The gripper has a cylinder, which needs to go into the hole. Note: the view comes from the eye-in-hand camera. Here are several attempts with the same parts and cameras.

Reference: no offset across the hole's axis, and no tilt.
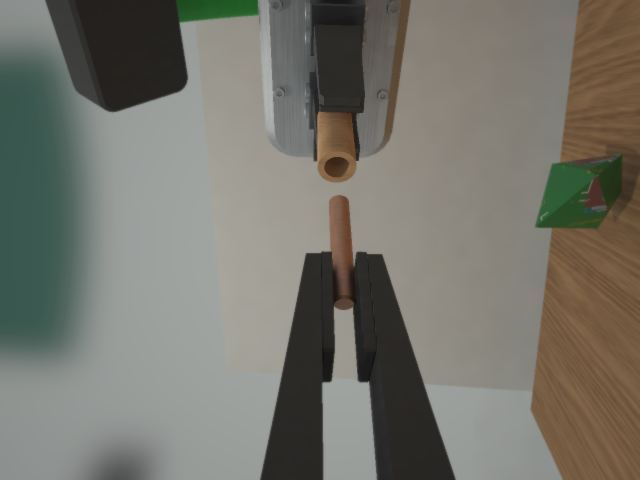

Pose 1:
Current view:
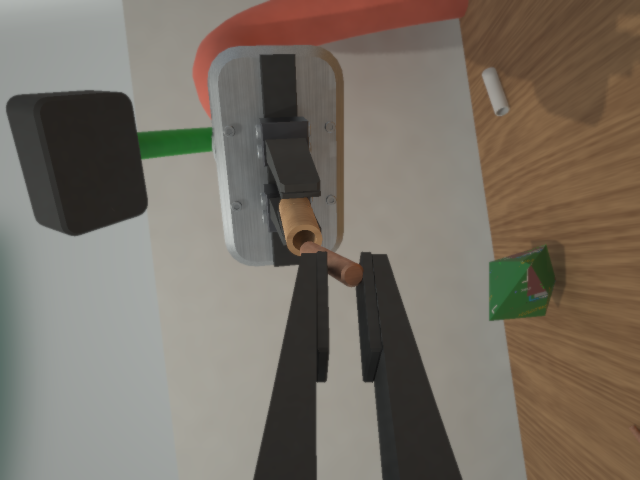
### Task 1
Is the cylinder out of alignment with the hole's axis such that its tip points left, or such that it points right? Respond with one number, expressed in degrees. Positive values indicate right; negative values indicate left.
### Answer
-13.2

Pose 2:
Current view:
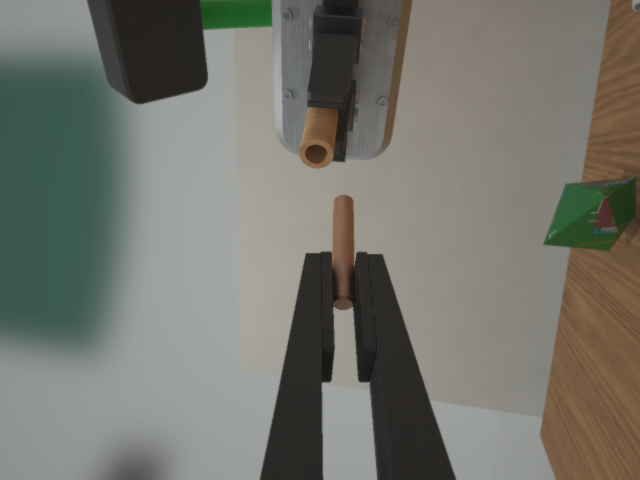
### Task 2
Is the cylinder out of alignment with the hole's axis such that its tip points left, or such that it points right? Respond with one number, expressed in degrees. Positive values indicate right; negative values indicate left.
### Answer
-3.0

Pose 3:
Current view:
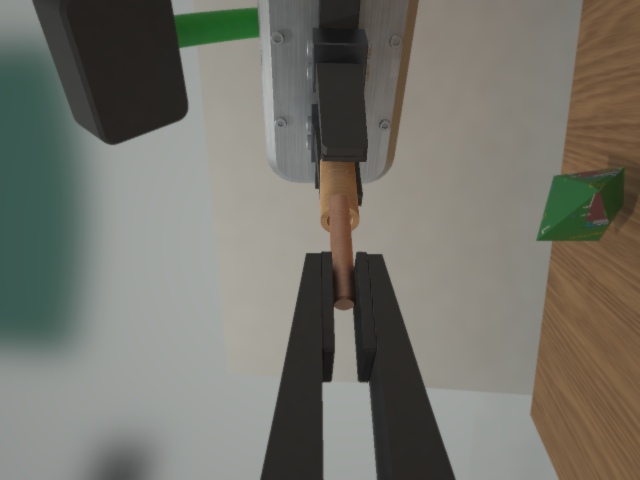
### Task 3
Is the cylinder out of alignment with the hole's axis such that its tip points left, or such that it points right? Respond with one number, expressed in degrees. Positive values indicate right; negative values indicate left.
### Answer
0.0

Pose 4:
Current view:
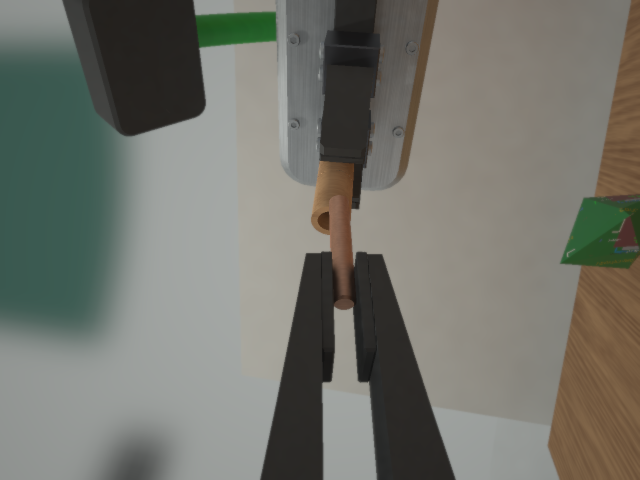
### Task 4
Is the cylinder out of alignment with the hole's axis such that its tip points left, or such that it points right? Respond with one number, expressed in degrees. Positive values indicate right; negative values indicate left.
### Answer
-5.5

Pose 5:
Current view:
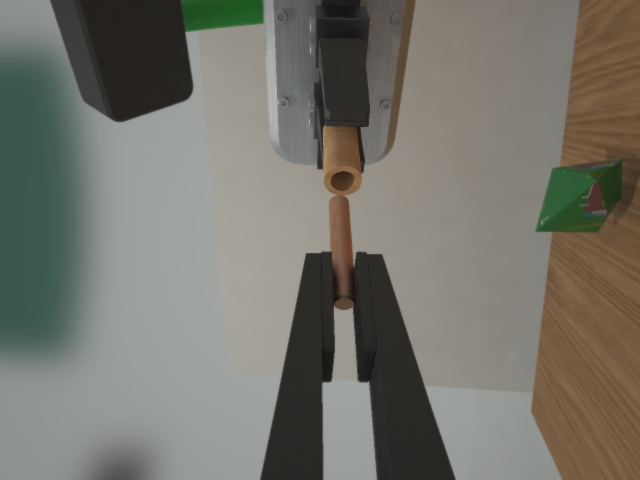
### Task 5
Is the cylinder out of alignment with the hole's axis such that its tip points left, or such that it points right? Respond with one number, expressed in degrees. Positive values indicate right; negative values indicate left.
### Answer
0.0

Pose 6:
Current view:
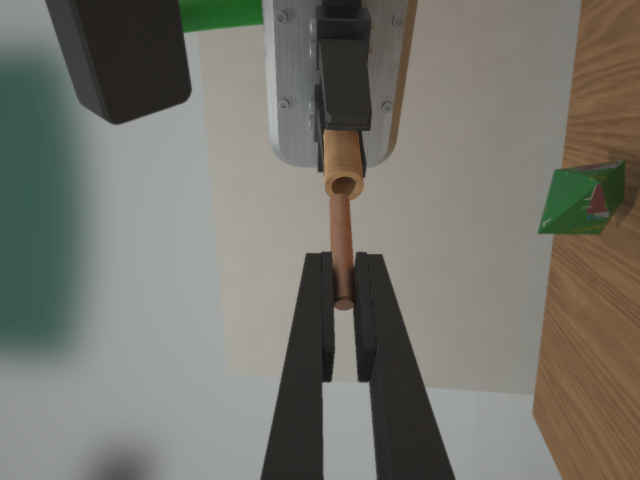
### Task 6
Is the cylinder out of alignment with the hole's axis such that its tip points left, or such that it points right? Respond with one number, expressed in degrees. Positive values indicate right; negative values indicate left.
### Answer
+0.4

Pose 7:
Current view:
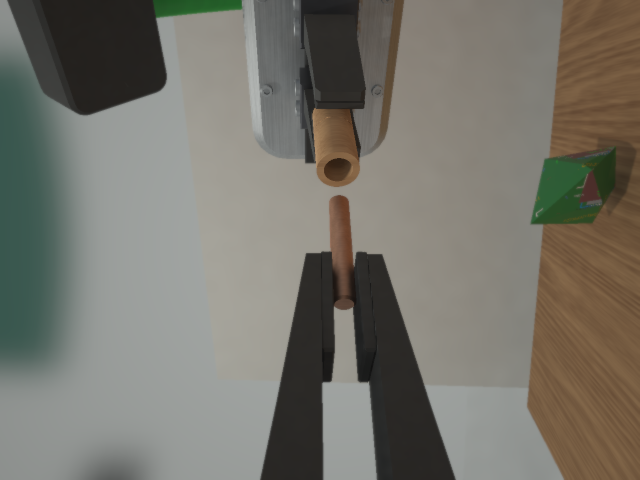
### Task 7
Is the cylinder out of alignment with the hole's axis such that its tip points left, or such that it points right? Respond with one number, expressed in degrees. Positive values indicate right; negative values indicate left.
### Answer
+2.5
